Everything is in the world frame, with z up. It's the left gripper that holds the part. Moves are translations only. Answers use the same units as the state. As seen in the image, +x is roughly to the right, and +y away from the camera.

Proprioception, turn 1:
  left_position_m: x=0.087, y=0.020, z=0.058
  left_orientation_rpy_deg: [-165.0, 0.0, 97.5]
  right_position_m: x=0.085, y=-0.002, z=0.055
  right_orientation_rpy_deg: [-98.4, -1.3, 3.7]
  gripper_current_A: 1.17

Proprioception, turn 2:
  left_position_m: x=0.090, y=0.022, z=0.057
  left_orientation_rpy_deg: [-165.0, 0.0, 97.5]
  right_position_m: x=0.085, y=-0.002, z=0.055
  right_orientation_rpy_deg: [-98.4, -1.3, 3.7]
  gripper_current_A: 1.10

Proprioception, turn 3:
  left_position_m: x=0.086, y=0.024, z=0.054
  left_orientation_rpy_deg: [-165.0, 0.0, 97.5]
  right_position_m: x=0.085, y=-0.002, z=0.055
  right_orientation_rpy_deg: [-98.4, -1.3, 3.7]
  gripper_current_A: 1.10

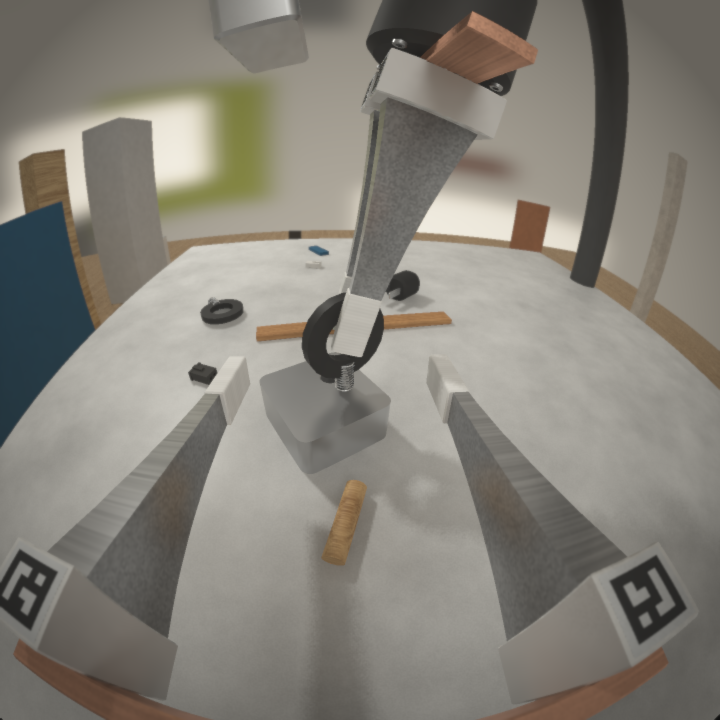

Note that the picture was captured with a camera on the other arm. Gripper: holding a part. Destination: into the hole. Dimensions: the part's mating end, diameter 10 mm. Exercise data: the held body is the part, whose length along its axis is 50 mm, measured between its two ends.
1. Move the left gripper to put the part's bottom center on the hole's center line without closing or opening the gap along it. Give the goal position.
x=0.078, y=0.035, z=0.054
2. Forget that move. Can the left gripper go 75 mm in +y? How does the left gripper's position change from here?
x=0.000, y=0.075, z=0.000
